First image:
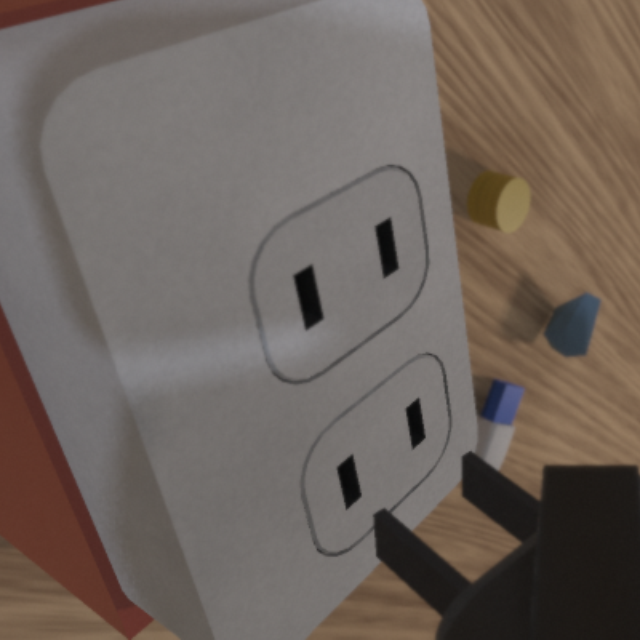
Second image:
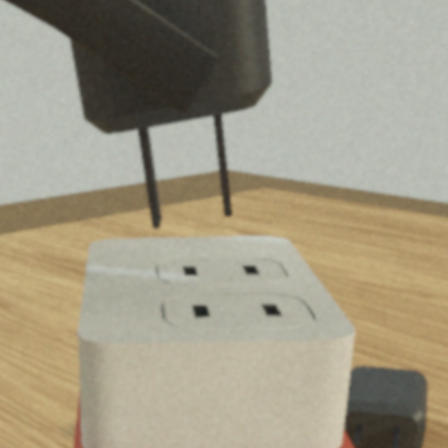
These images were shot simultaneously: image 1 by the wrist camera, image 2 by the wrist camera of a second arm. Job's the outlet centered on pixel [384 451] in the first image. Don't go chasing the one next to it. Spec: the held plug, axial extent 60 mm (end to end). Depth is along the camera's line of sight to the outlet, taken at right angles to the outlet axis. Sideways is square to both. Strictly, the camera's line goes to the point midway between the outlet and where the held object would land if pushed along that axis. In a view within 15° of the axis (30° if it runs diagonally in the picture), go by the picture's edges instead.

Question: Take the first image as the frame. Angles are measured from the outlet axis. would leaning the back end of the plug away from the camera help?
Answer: yes

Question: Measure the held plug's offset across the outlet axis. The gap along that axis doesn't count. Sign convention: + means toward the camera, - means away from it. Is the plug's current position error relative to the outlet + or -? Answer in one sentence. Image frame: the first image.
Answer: The error is +.

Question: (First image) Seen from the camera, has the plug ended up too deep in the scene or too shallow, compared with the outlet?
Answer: Too shallow

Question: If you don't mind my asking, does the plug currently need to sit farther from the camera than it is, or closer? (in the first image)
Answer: farther

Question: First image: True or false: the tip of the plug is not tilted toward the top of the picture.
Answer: False

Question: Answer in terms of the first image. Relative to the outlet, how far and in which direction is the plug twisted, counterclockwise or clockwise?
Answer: It's twisted 5° clockwise.

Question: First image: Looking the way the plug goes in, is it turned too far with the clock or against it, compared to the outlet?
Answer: With it

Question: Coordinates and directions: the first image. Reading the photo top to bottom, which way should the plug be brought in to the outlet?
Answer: Toward the top

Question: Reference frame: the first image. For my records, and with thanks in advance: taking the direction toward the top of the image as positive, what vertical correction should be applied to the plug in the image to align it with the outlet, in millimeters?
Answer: +3.0 mm

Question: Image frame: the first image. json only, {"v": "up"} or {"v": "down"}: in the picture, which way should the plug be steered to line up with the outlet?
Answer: {"v": "up"}
